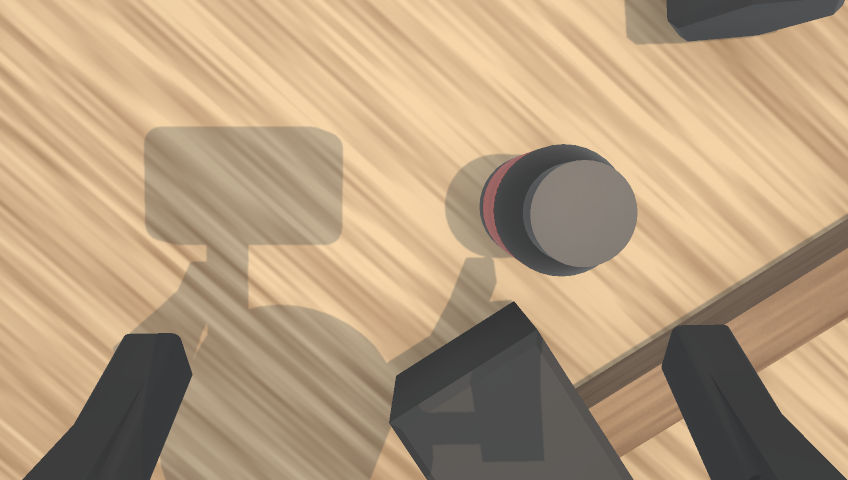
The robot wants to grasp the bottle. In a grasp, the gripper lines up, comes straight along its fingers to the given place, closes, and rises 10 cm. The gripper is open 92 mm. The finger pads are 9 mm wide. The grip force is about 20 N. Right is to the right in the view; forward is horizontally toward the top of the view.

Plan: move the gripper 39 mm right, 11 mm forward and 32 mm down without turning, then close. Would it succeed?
No.

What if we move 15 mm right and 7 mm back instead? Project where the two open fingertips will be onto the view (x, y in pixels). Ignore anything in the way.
[264, 390] and [740, 383]

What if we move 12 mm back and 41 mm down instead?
[250, 359] and [601, 353]
